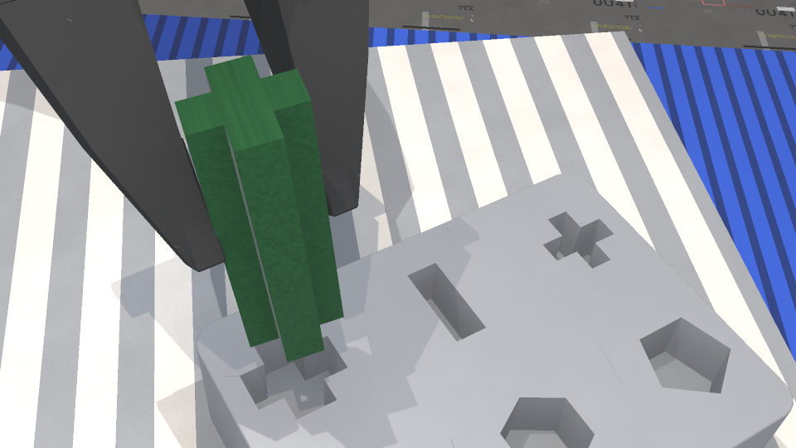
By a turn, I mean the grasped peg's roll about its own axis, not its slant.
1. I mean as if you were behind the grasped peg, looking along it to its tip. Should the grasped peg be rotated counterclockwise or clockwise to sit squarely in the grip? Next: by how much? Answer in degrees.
11 degrees counterclockwise

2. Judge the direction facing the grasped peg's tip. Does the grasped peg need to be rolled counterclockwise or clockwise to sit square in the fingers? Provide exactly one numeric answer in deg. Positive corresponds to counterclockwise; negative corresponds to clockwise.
-11

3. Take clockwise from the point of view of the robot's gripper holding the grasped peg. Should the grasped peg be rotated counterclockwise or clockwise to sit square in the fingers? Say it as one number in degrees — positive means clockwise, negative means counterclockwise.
-11
